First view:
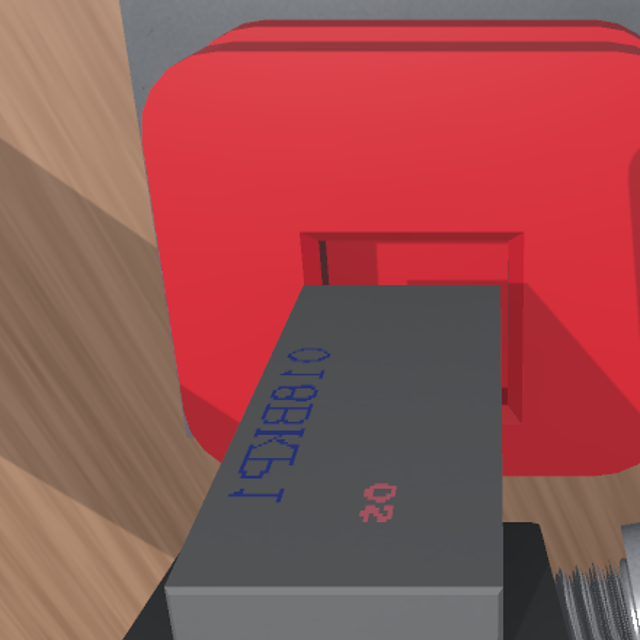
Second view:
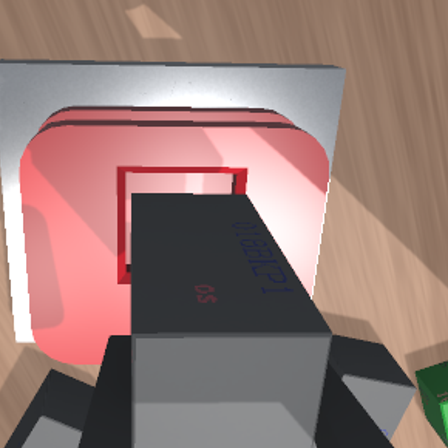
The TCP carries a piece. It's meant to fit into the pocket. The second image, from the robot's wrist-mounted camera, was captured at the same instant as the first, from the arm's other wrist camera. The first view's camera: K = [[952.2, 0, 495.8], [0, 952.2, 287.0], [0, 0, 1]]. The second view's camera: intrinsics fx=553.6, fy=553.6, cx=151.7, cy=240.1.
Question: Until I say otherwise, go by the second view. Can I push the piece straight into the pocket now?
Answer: Yes. It's lined up and straight, so slide it straight in.
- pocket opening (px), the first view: (415, 332)
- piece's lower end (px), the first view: (405, 370)
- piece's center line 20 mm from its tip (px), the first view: (389, 460)
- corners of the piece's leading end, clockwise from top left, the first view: (303, 283), (500, 283), (500, 449), (318, 449)
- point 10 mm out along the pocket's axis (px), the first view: (409, 368)
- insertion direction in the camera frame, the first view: [0.00, -0.41, 0.91]
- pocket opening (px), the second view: (180, 228)
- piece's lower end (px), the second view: (186, 245)
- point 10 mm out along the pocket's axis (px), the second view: (184, 245)
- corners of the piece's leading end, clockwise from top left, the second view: (131, 192), (246, 193), (237, 294), (130, 294)
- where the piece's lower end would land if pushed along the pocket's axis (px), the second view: (182, 227)
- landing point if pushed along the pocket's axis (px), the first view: (412, 333)
